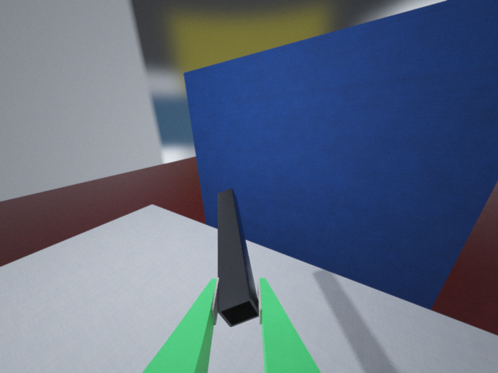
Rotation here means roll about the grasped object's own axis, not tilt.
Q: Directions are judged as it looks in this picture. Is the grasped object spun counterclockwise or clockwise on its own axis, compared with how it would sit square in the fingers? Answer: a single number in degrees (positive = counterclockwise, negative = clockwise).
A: 18
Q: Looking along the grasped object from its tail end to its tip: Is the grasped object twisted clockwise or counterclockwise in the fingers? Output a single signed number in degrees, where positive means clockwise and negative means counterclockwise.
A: -18
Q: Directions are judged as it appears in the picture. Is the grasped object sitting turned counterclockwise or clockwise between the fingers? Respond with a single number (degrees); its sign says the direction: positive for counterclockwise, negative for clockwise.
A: 18
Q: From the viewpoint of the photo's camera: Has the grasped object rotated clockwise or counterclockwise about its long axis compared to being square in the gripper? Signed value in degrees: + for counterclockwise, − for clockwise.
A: 18
